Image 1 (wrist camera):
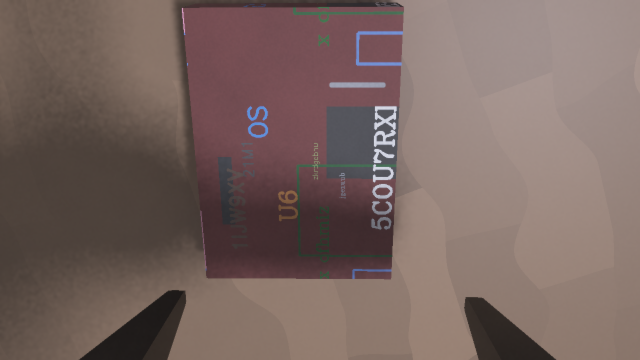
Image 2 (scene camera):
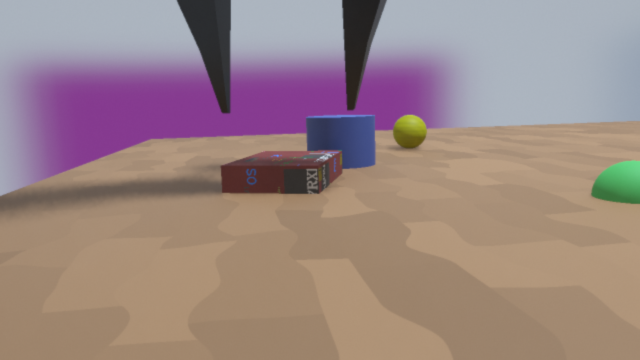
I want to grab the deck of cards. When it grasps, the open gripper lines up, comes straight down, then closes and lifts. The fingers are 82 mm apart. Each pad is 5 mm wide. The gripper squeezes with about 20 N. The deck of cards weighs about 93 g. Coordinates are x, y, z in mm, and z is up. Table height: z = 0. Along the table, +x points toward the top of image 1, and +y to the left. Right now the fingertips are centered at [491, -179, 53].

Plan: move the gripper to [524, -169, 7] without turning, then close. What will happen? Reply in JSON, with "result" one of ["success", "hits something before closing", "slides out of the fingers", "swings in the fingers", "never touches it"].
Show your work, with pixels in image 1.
Open fingertips: [180, 141] and [415, 146]
Their height above the table: 7 mm
Way in: clear.
The fingers overlap it by 12 mm from their tips.
Width at the pads: 66 mm
Once gripped, the pads press on it head-on.
Weight: about 93 g
Center of mass: [297, 146], 2 mm horizontally from the middle of where it's gripped
The pads can hold that.
Answer: {"result": "success"}
